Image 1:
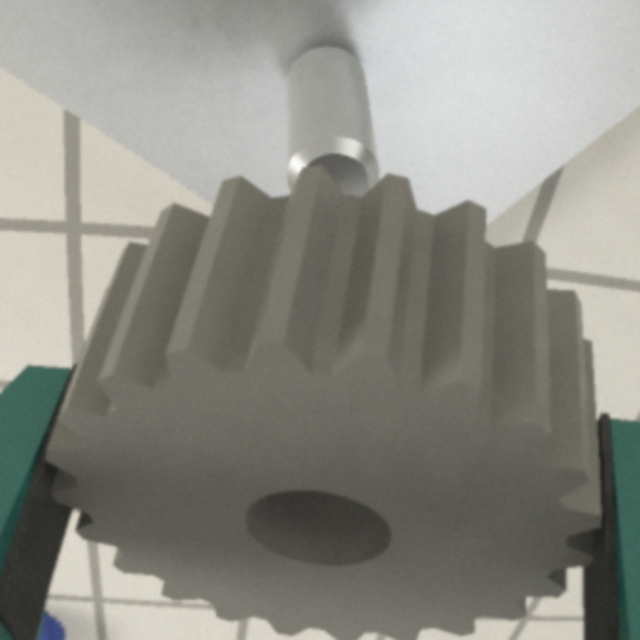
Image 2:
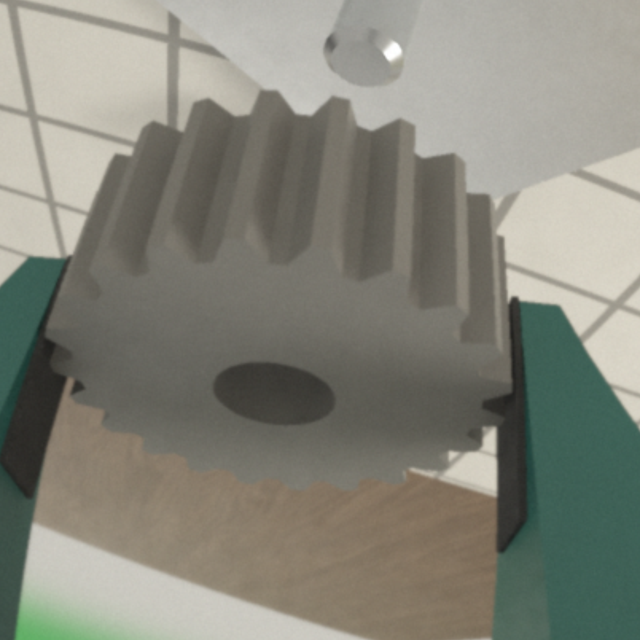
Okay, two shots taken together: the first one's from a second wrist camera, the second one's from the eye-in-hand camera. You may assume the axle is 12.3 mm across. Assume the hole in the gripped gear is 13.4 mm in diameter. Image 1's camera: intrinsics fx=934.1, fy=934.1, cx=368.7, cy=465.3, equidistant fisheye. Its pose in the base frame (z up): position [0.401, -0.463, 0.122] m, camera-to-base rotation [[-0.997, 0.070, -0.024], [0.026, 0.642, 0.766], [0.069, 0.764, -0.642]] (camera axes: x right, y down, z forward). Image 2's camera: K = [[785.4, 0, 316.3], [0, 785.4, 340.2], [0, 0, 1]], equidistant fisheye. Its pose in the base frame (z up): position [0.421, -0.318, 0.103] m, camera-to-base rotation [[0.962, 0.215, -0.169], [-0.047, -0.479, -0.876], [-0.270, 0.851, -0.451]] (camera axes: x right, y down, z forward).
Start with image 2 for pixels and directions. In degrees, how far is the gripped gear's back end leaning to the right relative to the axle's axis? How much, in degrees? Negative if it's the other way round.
8.1

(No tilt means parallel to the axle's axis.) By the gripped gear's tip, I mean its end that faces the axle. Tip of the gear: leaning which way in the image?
Left

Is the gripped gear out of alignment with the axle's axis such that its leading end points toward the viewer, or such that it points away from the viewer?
Away

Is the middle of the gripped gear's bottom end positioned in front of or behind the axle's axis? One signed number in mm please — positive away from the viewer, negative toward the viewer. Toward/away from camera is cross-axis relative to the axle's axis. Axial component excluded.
0

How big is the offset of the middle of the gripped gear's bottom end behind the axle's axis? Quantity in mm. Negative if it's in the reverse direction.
0

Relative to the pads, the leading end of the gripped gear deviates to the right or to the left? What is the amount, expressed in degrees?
0.0 degrees

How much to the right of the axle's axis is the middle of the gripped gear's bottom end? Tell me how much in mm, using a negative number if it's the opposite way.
1
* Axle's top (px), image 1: [334, 182]
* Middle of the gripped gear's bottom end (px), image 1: [343, 363]
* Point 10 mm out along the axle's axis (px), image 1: [337, 226]
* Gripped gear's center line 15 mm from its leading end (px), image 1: [324, 485]
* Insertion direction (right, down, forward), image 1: [-0.07, -0.76, 0.64]
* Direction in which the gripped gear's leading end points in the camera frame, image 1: [0.10, -0.82, 0.56]
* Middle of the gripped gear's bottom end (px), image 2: [295, 255]
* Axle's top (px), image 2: [360, 64]
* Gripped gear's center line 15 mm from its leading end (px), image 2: [279, 357]
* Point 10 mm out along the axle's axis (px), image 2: [343, 109]
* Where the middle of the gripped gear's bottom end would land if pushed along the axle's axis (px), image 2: [363, 67]
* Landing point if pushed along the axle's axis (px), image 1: [330, 179]
